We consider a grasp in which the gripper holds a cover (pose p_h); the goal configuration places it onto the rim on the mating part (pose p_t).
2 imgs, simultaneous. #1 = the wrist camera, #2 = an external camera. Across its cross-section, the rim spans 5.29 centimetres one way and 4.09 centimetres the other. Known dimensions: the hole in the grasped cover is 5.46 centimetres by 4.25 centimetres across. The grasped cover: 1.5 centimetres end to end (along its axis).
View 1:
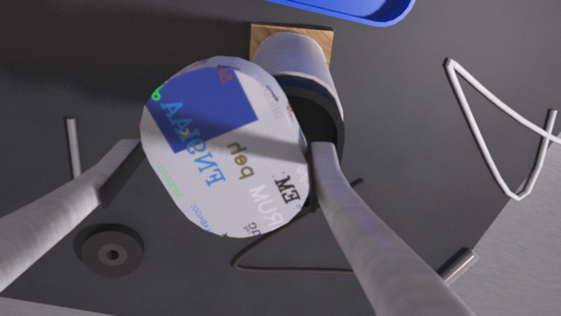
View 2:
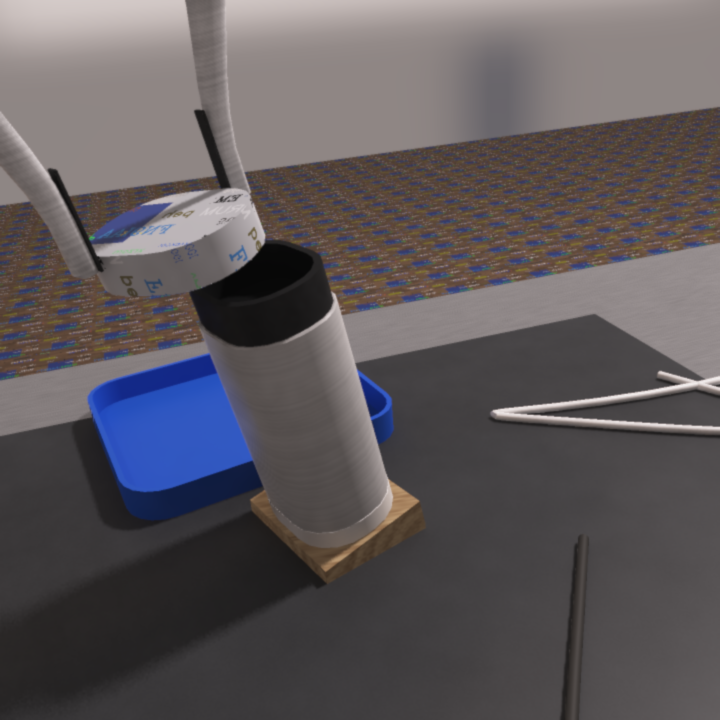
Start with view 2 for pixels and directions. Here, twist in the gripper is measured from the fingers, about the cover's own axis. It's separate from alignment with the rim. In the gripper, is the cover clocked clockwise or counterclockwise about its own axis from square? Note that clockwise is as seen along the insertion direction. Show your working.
Across its leading end, its midline runs from (121, 263) to (254, 256)
Square in the fingers, that would run from (147, 246) to (228, 276)
So it's rolled about 25° counterclockwise
So: Counterclockwise

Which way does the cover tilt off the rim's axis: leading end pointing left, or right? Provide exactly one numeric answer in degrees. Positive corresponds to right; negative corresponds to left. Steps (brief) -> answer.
Leading end at (184, 260)
10 mm back along its center line: (172, 233)
If it were straight, that would be at (173, 232)
The difference has a component of 1.3 px left
At about 3.12 px/mm, that's 1.3 / 3.12 = 0.4 mm
Its tail end leans asin(0.4 / 10) = 2° that way, so its leading end points right
So: 2

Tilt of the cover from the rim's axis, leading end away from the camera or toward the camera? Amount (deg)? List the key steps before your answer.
If it were straight, the cover would be seen about 70° from end-on
It's seen about 69° from end-on
Its tail end leans 70 - 69 = 1° toward the camera, so its leading end points away from the camera
So: Away, 1°

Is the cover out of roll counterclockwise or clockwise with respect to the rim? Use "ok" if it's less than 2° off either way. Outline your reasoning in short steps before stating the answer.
Across its leading end, its midline runs from (121, 263) to (254, 256)
Matched to the rim, that would run from (152, 244) to (222, 279)
So it's rolled about 29° counterclockwise
So: Counterclockwise
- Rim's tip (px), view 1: (286, 156)
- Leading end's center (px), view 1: (234, 141)
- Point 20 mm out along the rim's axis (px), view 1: (285, 183)
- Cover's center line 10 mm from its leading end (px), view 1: (228, 154)
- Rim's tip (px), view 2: (252, 270)
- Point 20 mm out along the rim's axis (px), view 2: (234, 216)
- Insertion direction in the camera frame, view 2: [0.23, 0.82, 0.52]
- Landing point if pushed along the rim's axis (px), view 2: (195, 287)
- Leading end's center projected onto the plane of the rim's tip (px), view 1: (237, 129)
